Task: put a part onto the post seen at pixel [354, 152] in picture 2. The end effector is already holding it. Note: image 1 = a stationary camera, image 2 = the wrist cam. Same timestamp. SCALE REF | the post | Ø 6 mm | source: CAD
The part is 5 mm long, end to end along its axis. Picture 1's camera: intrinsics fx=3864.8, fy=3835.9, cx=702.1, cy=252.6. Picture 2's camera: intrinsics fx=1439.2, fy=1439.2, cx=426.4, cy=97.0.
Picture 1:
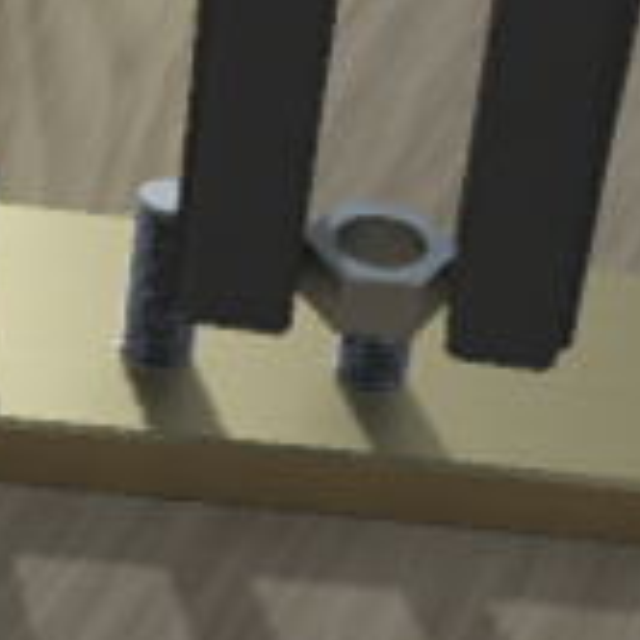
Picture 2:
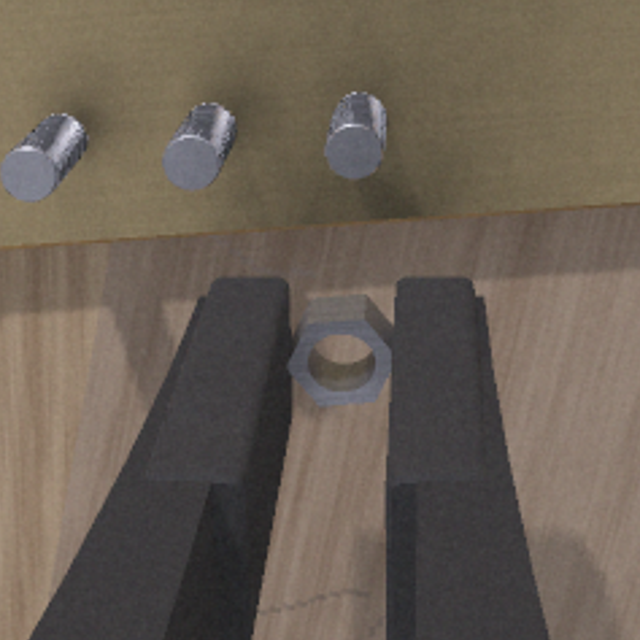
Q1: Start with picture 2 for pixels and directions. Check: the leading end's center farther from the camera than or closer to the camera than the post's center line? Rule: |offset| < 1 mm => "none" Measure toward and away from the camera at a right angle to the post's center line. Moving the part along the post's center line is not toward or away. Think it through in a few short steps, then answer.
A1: Picture 2: leading end at (344, 335), post at (354, 152)
Picture 1: leading end at (371, 299), post at (393, 219)
Let g be the gap along the axis, d the offset away from picture 2's camera, and s the offset to the right in picture 2
s ≈ 1.8 mm
In picture 2 it looks 18.4 mm out along the axis: 0.28 g + 0.96 d - 0.02 s = 18.4
In picture 1 it looks -5.9 mm out along the axis: 0.91 g - 0.41 d - 0.06 s = -5.9
Solving: g = 2.0 mm, d = 18.6 mm
Final answer: farther
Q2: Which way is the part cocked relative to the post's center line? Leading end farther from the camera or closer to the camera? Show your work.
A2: If it were straight, the part would be seen about 23° from end-on
It's seen about 32° from end-on
Its rear end leans 32 - 23 = 9° farther from the camera, so its leading end points closer to the camera
Final answer: closer
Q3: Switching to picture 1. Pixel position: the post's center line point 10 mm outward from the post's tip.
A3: (411, 99)
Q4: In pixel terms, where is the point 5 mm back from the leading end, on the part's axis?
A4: (380, 242)
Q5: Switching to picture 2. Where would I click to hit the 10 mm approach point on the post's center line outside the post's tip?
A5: (348, 181)
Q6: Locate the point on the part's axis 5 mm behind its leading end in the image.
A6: (341, 362)
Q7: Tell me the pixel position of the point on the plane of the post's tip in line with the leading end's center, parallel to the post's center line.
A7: (345, 327)
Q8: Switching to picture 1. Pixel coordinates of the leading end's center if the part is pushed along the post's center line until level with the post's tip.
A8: (367, 325)
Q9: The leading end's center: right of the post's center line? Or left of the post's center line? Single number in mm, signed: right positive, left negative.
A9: -0.7
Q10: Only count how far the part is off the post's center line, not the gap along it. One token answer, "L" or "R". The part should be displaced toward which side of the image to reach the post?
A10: R
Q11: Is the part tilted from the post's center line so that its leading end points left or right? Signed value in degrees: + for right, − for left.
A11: -1
